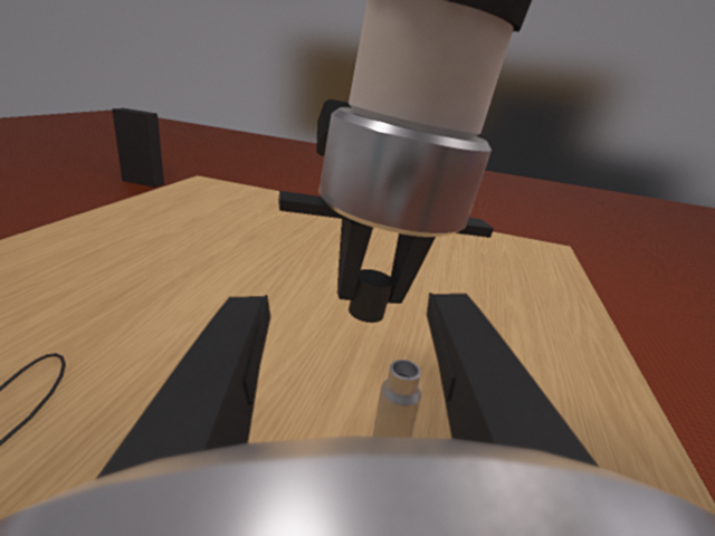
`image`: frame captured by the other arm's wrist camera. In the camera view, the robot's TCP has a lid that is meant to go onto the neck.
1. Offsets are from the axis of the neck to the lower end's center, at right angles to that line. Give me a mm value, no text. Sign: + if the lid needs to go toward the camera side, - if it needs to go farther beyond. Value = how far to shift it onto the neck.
35.2
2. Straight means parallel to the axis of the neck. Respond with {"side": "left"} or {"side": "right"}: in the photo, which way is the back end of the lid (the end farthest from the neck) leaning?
{"side": "right"}
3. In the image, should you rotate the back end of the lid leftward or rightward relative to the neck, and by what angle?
Leftward, 5°
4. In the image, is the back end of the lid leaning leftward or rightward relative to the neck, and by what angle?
Rightward, 5°
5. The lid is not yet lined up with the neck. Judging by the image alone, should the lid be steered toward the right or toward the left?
Toward the right
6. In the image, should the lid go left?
No
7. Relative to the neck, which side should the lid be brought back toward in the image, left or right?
Right
